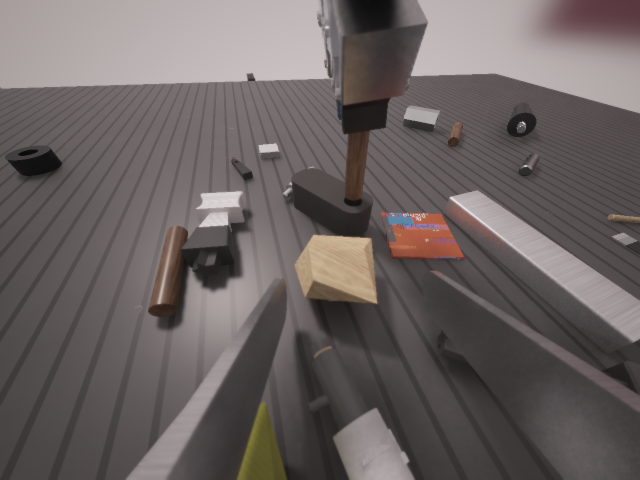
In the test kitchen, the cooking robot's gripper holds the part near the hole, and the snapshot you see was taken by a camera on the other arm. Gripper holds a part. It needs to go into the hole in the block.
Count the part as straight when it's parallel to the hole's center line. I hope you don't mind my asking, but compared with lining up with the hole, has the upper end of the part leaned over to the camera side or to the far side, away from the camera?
Camera side
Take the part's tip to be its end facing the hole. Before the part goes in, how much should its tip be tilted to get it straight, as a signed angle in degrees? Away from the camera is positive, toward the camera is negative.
-3°
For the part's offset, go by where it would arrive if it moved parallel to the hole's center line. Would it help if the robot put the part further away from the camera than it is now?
No
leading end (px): [353, 194]
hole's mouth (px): [353, 200]
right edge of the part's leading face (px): [361, 195]
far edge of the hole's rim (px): [353, 195]
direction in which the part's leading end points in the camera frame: [-0.01, 0.68, 0.73]
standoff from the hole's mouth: 3.4 mm
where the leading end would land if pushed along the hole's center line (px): [352, 198]
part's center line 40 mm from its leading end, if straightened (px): [359, 139]
